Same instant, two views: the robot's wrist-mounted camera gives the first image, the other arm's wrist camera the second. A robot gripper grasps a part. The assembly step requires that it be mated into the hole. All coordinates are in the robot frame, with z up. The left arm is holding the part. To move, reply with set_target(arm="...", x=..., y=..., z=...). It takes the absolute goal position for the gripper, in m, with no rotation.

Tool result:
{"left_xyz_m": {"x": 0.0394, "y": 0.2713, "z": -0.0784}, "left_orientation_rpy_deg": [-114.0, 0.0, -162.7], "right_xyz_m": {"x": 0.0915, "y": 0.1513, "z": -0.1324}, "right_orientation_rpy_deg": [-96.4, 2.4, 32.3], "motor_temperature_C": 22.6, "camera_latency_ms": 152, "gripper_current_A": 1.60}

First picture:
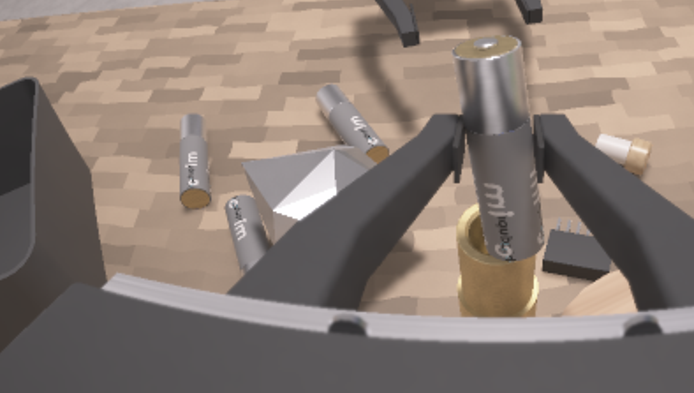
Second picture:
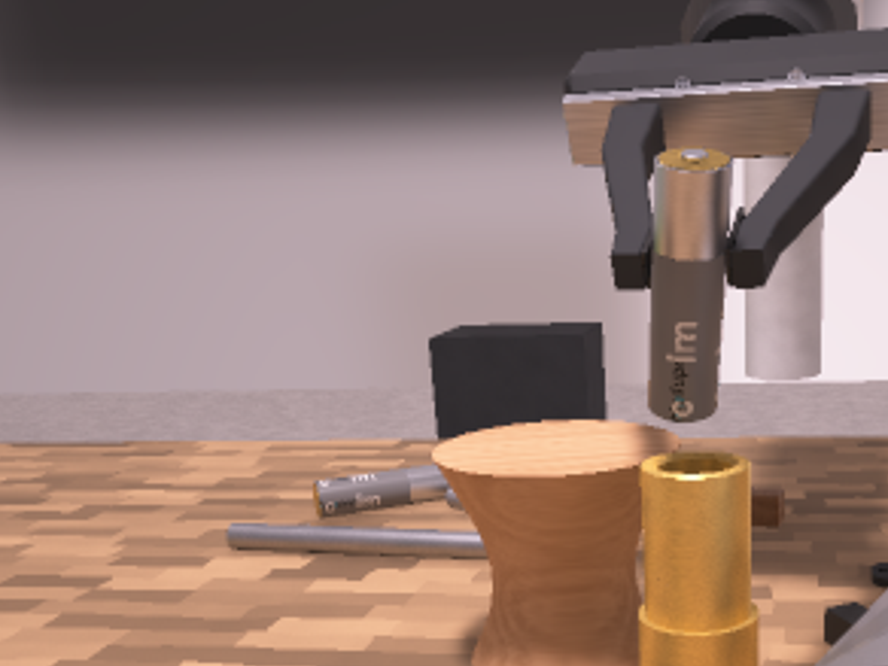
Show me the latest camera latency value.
152 ms
